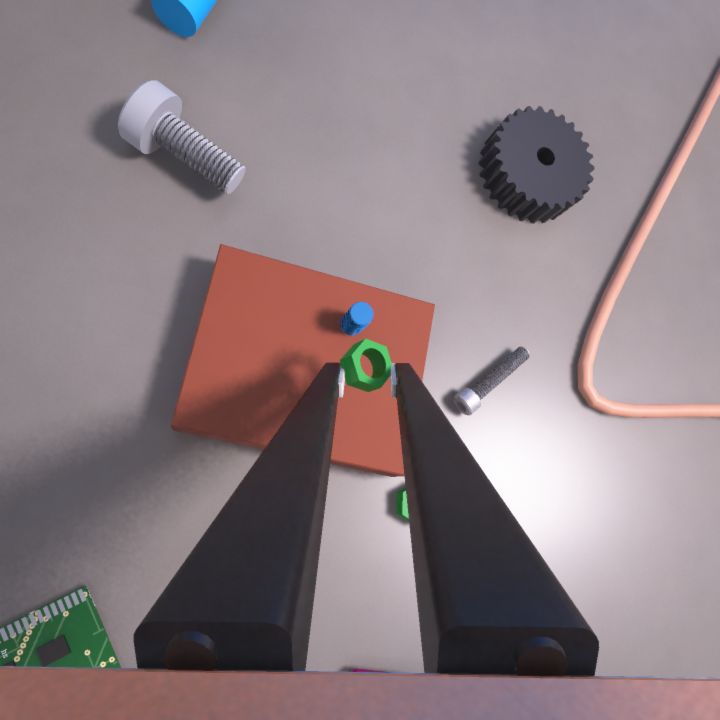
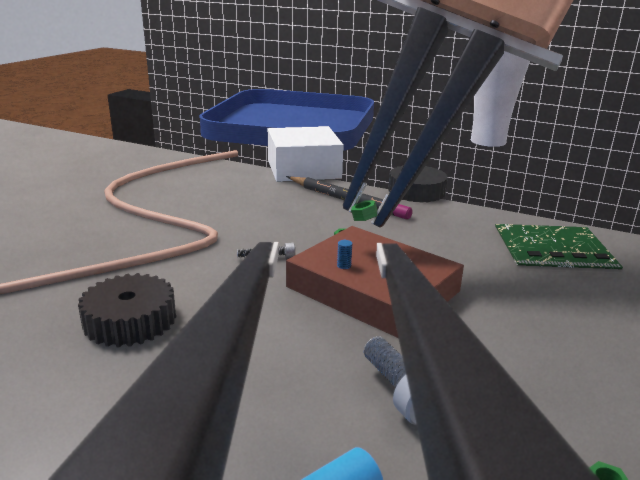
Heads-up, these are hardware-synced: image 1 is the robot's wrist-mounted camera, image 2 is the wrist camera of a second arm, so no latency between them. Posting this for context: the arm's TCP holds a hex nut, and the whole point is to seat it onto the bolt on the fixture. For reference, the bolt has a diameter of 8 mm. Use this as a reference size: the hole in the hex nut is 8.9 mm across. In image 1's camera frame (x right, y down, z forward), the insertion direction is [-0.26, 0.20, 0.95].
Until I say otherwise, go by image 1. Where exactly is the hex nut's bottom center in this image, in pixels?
(360, 368)
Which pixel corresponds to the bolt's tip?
(362, 313)
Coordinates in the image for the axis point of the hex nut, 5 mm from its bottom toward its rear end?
(369, 364)
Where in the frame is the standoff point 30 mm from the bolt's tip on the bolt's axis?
(391, 282)
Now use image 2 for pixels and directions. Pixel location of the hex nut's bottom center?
(366, 216)
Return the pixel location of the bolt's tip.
(345, 242)
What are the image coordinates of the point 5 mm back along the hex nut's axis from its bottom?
(363, 208)
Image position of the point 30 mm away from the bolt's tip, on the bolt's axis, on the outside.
(347, 189)
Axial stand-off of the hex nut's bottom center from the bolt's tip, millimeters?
8.5 mm
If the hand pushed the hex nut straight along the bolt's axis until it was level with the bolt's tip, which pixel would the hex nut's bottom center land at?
(365, 230)
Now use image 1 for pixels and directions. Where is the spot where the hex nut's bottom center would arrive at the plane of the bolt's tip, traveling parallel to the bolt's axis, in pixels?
(353, 373)
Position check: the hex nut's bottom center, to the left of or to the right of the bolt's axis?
Left
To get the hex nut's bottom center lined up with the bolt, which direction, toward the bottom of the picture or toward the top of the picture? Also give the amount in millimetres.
19.5 mm up
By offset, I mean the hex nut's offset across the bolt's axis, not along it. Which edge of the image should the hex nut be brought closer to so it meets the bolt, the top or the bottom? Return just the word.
top
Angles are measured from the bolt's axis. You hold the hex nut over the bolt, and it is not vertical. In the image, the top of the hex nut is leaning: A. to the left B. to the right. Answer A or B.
B
